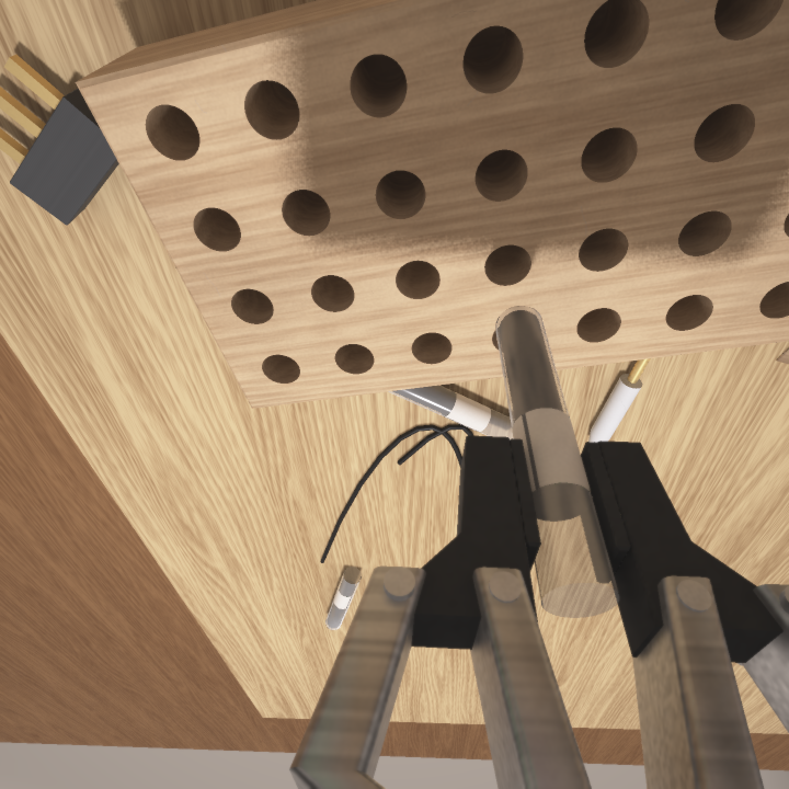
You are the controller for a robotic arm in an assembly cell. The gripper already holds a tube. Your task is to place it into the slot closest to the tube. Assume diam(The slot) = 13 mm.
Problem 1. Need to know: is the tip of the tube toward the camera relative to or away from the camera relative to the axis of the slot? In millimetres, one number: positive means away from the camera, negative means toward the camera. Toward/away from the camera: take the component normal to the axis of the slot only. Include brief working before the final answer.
Leading end at (518, 322), slot at (507, 266)
Gap along the axis ≈ 22.3 mm
Pushed straight in, it lands at (508, 276)
Its miss has a component of 10.3 px away from the camera
Scale that way ≈ 3.04 px/mm
Offset = 10.3 / 3.04 = 3.4 mm
=> 3.4
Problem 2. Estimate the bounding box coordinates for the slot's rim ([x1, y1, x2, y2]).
[484, 245, 531, 285]
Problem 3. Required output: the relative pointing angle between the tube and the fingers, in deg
0°
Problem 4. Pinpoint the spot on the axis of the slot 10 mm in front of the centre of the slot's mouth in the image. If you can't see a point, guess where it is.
(512, 285)
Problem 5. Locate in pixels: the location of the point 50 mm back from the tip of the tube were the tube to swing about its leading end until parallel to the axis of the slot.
(553, 481)
